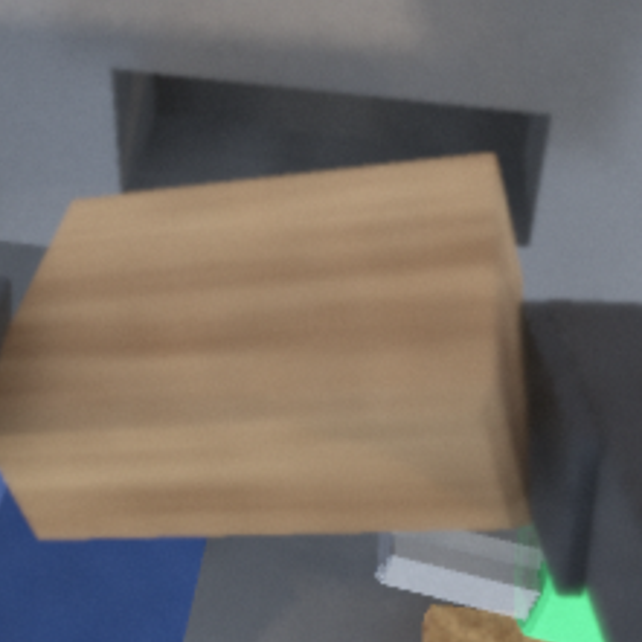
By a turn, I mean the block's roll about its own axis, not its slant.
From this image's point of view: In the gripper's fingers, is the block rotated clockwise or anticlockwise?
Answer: Anticlockwise

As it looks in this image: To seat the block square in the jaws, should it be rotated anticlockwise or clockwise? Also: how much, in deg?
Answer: 18° clockwise

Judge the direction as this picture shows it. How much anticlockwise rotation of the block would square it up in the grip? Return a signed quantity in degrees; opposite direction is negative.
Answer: -18

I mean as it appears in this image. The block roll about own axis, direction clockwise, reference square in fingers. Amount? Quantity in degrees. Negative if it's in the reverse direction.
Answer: -18
